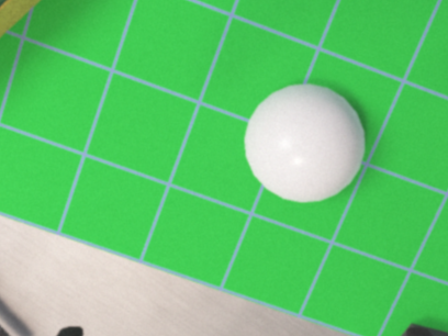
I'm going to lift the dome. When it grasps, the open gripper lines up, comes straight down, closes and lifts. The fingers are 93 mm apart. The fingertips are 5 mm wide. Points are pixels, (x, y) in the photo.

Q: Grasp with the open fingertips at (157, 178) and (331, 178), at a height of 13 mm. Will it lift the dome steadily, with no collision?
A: No.
